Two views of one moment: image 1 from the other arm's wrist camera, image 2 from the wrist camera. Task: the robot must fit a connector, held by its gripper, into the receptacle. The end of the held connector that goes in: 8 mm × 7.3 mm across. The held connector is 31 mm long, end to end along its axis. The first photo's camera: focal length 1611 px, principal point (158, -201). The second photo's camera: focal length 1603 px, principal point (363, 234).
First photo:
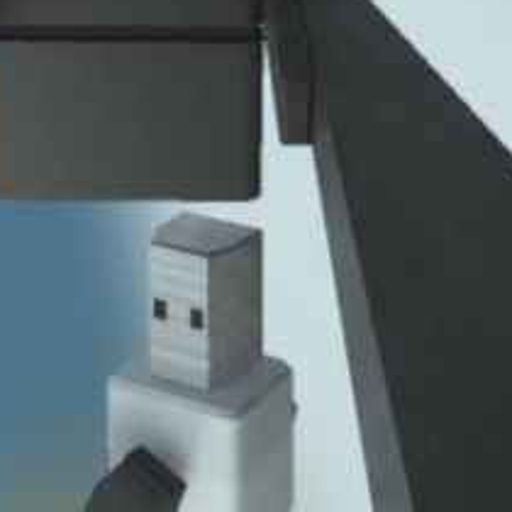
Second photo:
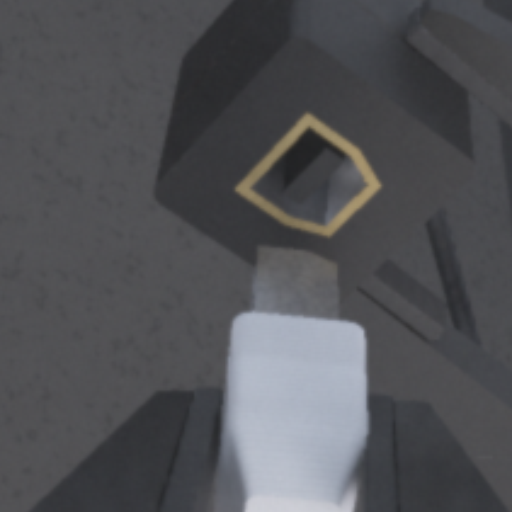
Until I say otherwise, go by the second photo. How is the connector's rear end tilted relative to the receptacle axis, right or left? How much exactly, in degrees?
Right, 2°
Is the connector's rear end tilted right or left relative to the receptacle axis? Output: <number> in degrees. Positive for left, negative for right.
-2
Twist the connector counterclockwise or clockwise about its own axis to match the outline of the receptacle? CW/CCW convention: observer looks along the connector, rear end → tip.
Clockwise
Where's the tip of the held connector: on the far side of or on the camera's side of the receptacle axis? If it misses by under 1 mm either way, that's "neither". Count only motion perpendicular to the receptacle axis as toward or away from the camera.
Far side
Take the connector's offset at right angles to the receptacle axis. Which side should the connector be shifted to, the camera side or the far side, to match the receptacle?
The camera side, 7.1 mm.
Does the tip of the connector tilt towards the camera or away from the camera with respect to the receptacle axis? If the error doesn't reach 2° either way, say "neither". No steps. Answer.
Towards
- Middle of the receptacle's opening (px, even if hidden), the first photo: (125, 148)
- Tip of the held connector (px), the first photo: (200, 232)
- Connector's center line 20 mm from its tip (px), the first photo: (201, 457)
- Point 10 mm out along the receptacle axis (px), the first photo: (124, 257)
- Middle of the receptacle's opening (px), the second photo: (313, 181)
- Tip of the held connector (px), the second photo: (293, 282)
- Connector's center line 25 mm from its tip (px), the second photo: (289, 482)
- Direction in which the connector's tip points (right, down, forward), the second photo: [-0.02, -0.60, 0.80]
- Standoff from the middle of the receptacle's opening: 6.2 mm
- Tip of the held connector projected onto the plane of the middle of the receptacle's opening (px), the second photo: (296, 244)
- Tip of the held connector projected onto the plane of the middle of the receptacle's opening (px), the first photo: (201, 163)
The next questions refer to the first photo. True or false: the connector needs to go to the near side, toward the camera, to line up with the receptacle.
False
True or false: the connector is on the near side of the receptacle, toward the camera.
True
